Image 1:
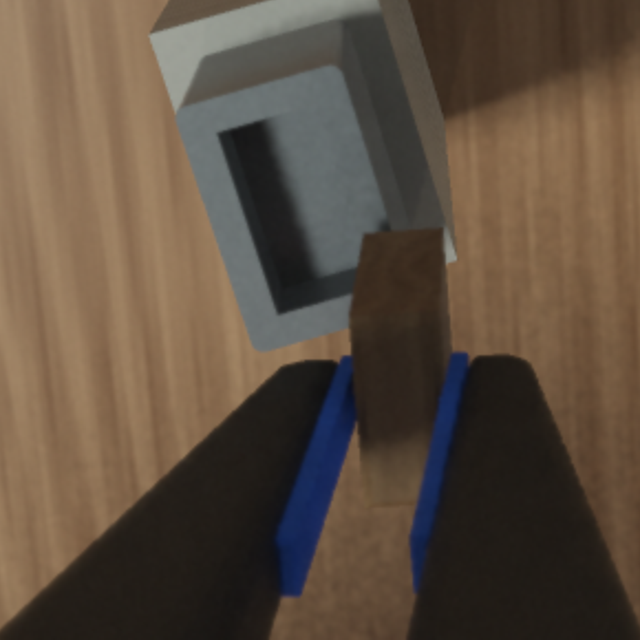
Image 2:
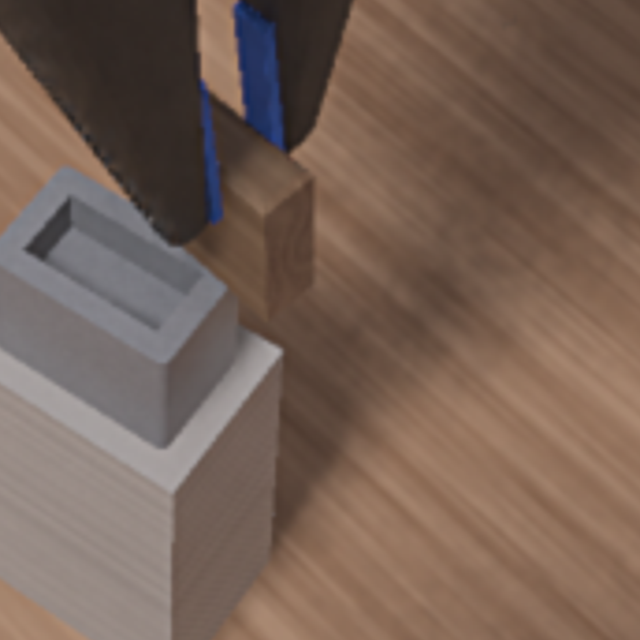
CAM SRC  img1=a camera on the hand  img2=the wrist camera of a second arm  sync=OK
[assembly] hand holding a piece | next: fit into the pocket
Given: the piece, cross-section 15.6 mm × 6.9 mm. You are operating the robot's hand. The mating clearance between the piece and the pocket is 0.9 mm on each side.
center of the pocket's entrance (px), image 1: [296, 211]
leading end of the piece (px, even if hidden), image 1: [410, 312]
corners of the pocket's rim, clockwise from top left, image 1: [216, 132], [315, 104], [373, 287], [277, 315]
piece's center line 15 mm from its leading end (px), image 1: [404, 383]
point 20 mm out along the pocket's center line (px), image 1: [281, 300]
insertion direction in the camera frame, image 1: [-0.09, -0.22, 0.97]
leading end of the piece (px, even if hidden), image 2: [238, 261]
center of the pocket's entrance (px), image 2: [112, 261]
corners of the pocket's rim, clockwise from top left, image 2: [70, 194], [204, 274], [157, 332], [22, 249]
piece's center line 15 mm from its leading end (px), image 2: [234, 178]
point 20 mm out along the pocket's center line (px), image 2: [110, 150]
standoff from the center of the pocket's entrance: 1.5 mm
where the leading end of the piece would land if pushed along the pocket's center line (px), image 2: [237, 269]
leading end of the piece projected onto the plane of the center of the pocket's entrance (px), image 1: [410, 305]

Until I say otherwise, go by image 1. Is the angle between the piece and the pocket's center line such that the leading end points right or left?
right

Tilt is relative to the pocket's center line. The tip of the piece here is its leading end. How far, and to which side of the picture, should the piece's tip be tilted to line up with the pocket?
2° to the left

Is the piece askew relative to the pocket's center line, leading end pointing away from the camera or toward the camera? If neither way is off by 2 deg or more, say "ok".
ok

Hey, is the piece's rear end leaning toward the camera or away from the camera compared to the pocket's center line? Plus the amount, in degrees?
1 deg toward

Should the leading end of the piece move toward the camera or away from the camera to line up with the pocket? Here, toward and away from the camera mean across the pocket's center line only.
toward

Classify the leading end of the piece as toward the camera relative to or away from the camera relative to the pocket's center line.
away

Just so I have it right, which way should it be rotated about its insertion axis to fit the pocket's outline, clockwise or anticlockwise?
Anticlockwise
